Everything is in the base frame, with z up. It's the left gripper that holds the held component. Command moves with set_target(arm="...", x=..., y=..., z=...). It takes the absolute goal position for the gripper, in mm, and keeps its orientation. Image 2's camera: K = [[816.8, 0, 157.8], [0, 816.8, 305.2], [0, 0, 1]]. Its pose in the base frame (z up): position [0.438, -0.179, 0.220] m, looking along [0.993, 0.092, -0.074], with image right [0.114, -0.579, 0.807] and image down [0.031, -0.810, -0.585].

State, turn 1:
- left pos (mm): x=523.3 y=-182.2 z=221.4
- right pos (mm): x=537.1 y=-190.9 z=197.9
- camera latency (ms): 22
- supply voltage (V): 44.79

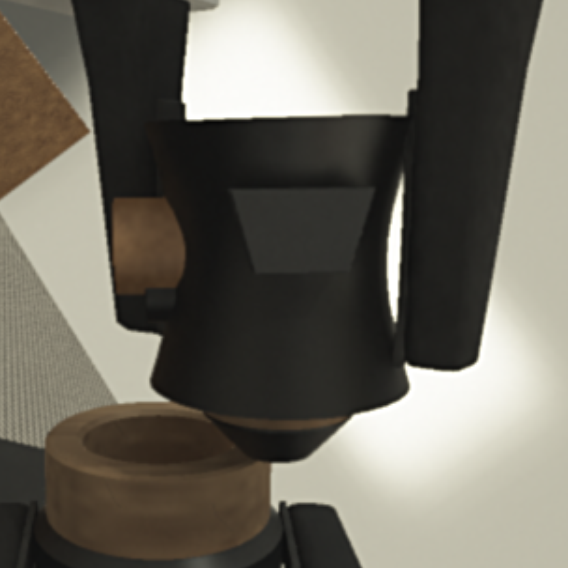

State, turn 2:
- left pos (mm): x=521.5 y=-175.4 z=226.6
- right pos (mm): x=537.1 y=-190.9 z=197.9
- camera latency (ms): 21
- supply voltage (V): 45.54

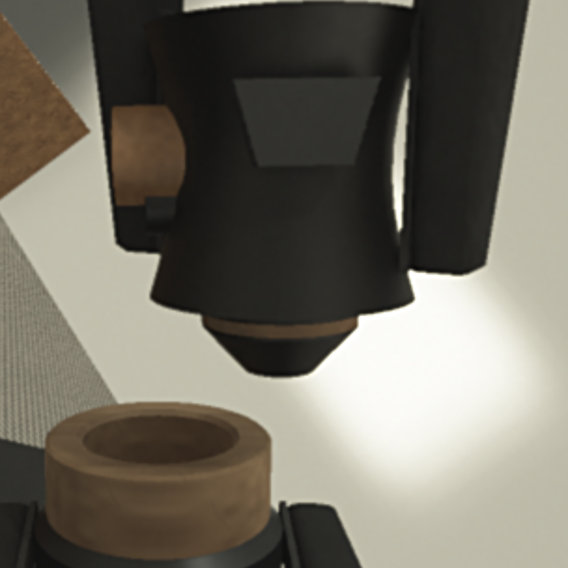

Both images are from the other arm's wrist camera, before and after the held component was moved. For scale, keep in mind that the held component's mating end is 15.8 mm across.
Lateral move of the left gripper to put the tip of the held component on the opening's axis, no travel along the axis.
set_target(arm="left", x=528.3, y=-166.2, z=216.9)
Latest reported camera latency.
21 ms
